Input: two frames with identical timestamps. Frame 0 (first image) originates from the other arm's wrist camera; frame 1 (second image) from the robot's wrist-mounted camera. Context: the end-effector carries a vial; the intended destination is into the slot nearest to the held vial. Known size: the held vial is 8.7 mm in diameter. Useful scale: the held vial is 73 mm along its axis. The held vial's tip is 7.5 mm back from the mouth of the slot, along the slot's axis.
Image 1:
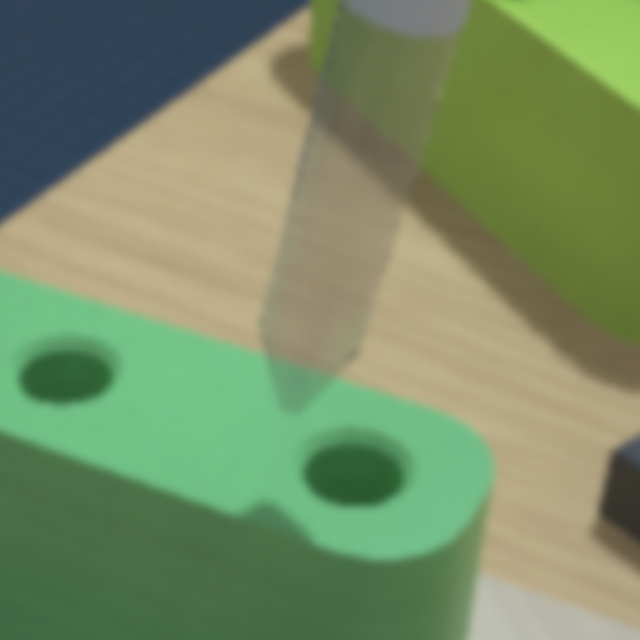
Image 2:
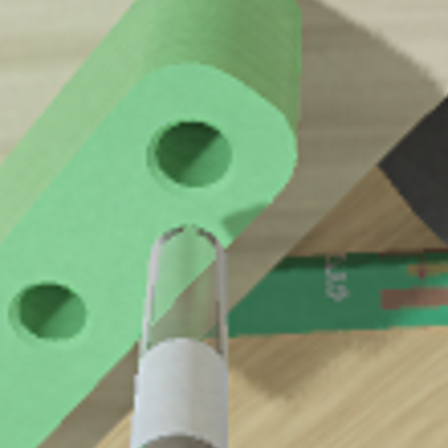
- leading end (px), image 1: (290, 405)
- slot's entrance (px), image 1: (354, 466)
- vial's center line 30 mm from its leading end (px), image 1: (379, 89)
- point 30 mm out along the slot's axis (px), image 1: (379, 162)
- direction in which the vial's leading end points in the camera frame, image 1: [-0.19, 0.71, 0.68]
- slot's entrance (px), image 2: (192, 158)
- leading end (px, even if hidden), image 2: (189, 235)
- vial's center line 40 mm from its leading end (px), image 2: (181, 395)
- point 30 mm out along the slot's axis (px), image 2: (170, 299)
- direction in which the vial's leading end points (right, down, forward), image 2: [0.00, -0.53, 0.85]
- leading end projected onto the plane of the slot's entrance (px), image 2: (194, 202)
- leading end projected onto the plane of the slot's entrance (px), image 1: (286, 474)
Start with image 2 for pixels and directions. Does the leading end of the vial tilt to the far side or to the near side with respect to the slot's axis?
far side
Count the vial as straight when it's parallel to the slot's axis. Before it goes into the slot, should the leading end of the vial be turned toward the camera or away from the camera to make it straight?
toward
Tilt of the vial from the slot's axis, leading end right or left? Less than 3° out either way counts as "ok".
ok
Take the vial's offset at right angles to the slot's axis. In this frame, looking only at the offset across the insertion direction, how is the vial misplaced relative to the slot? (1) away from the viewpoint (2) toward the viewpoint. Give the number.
1
